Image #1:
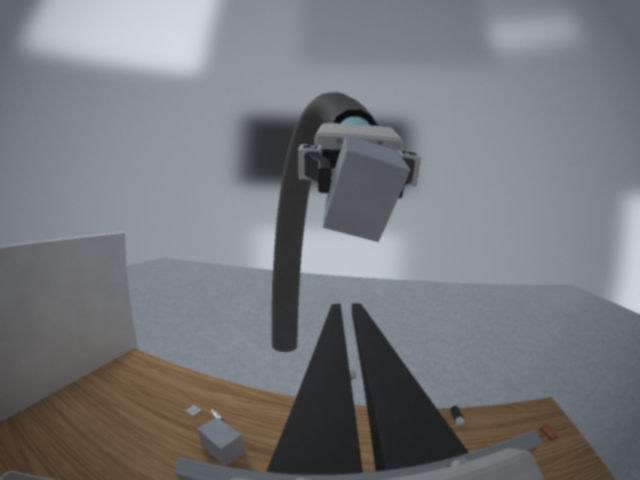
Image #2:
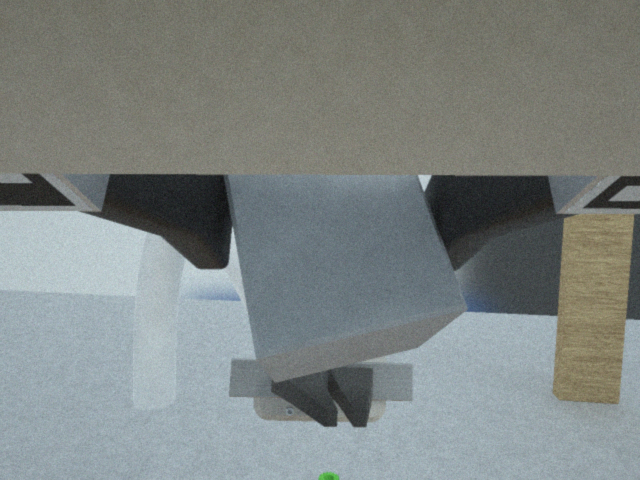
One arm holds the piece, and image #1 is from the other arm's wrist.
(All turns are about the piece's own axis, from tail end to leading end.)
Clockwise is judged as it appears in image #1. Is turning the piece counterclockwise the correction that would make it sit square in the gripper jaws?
Yes
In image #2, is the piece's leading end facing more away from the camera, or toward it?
Away
